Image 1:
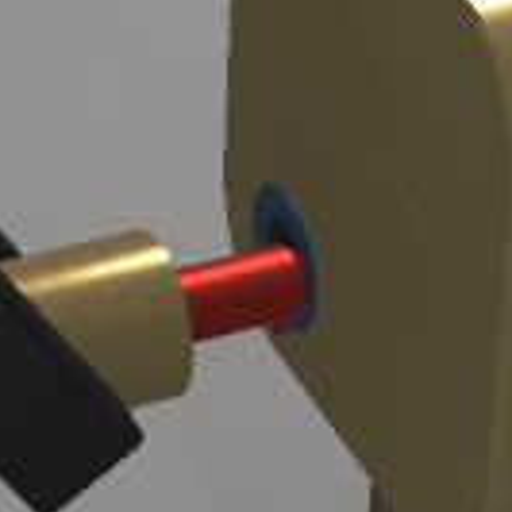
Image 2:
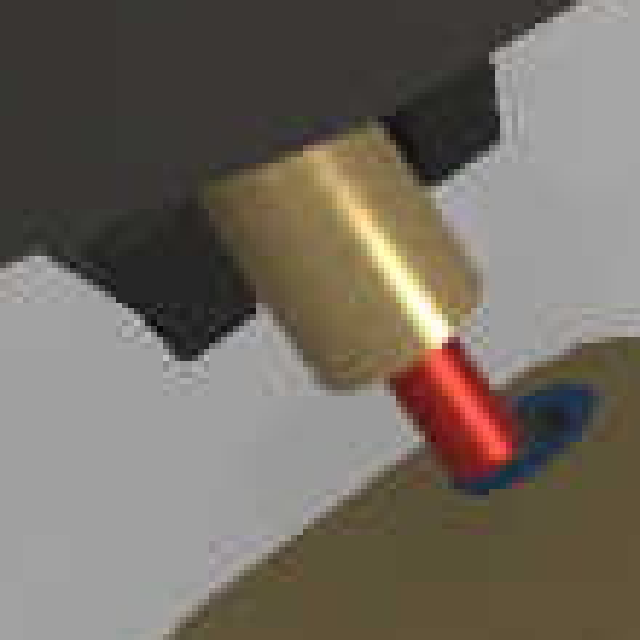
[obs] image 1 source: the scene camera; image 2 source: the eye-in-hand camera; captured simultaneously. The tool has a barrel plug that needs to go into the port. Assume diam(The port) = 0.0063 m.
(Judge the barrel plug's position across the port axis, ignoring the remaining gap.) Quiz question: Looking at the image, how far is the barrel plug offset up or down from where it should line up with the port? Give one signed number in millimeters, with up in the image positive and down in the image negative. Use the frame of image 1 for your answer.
-1.7 mm
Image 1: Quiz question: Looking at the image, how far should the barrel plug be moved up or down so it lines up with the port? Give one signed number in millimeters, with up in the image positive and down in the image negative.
+1.7 mm
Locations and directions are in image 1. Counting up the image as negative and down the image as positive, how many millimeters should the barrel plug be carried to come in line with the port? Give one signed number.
-1.7 mm
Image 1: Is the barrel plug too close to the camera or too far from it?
Too close
